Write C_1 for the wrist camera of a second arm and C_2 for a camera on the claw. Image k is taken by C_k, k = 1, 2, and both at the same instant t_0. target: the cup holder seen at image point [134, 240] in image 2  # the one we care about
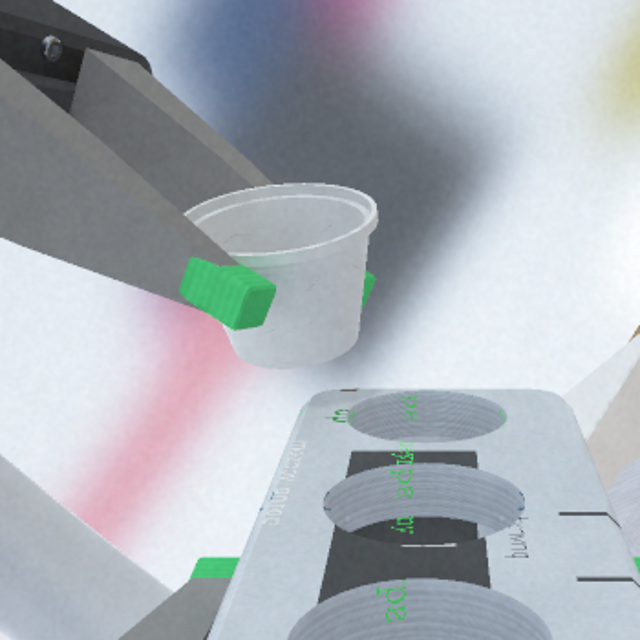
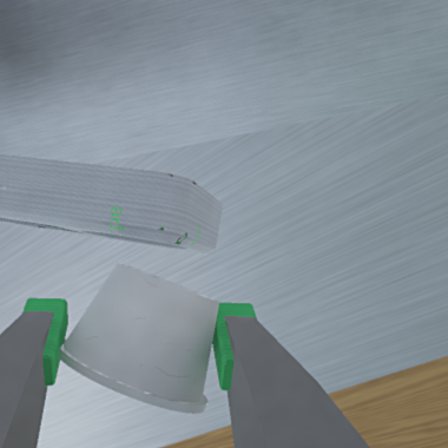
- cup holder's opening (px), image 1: (426, 414)
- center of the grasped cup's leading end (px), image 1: (296, 339)
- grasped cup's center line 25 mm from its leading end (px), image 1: (275, 217)
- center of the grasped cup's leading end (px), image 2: (168, 281)
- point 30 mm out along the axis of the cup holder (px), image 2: (118, 340)
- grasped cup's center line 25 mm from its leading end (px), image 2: (130, 377)
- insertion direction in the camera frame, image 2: [0.16, -0.98, -0.10]
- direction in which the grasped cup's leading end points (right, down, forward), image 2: [0.36, -0.92, -0.11]
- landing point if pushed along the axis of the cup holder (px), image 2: (175, 241)
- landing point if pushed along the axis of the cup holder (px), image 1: (300, 384)
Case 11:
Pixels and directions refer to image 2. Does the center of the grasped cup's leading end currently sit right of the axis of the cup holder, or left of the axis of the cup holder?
right
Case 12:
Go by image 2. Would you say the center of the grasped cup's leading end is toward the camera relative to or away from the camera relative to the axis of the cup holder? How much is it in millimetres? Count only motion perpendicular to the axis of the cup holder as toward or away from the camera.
toward, 32.4 mm
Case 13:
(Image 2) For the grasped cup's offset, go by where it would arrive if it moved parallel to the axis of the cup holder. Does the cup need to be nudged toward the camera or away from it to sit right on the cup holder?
Away from it
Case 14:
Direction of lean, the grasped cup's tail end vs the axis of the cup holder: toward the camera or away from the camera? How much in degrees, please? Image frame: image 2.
0°
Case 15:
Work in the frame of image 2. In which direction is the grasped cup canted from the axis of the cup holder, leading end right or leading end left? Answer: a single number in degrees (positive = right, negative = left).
+12
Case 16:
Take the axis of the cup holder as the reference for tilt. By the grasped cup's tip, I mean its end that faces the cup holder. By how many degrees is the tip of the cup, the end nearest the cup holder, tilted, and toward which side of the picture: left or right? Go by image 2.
12° to the right
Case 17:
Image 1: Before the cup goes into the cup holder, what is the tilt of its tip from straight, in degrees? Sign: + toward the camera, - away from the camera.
-11°
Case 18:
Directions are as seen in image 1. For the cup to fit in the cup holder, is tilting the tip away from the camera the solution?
No
